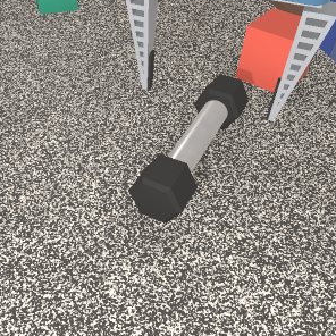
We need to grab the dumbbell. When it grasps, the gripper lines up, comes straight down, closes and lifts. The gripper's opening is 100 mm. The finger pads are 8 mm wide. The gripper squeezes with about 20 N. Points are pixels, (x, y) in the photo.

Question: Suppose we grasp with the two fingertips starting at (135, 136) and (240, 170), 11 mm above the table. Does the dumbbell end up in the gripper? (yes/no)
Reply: yes
